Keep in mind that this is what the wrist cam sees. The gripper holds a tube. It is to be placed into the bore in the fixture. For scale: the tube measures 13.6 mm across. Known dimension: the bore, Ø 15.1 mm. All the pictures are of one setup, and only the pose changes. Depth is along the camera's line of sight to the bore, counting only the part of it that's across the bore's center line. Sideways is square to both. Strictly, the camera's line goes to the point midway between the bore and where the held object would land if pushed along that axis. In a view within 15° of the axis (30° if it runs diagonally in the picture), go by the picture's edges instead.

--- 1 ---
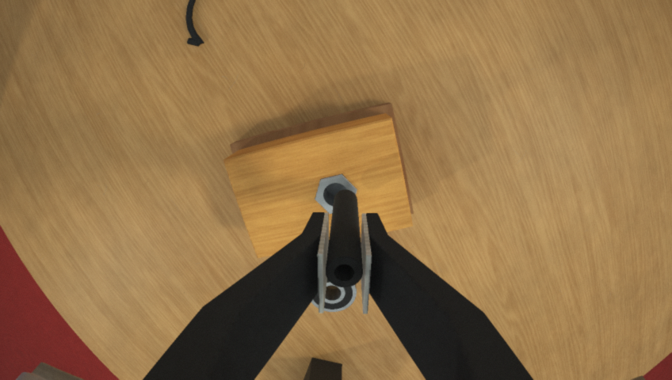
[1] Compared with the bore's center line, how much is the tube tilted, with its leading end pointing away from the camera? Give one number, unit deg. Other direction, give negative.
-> 0.0
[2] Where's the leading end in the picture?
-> (345, 200)
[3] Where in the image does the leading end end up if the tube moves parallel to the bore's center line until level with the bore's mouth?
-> (345, 195)

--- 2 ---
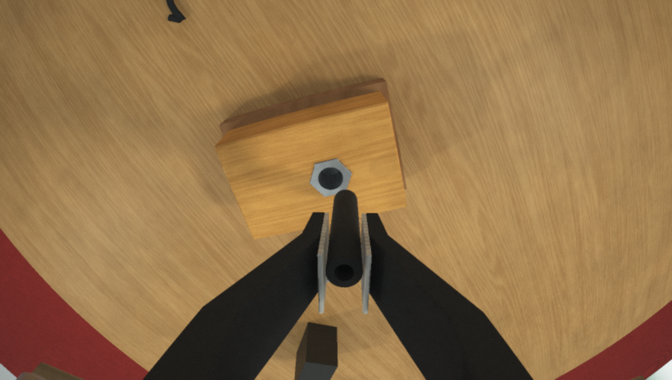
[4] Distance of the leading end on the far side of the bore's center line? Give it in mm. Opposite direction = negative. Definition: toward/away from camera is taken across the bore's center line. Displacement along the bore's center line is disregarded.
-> 8.0
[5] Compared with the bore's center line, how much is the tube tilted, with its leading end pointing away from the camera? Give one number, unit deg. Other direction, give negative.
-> 10.0
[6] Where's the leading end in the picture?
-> (345, 200)
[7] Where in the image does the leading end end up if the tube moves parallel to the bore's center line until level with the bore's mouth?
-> (344, 189)

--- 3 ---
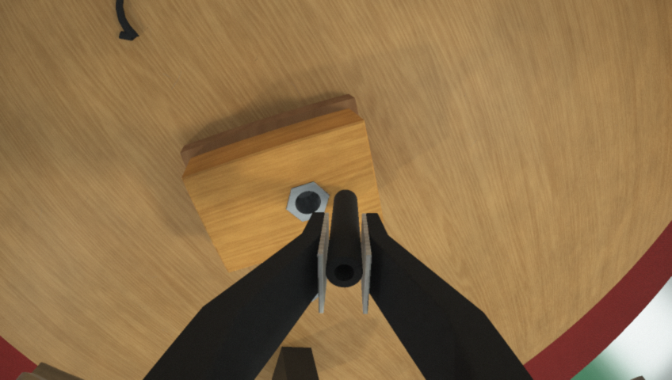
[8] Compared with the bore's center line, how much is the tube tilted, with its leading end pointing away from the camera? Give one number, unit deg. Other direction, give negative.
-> 13.4
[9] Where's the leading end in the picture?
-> (345, 200)
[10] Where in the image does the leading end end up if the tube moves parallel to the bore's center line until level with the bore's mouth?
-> (343, 197)
